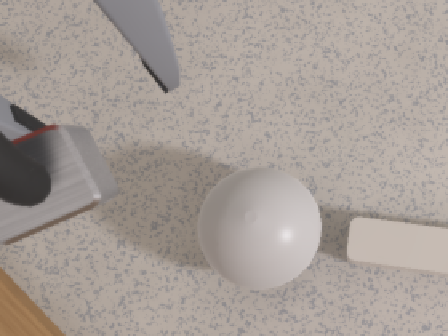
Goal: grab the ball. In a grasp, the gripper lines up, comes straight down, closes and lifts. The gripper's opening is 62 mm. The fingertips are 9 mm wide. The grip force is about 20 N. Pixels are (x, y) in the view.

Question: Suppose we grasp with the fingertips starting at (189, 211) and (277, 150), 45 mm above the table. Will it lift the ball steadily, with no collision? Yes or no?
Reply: No
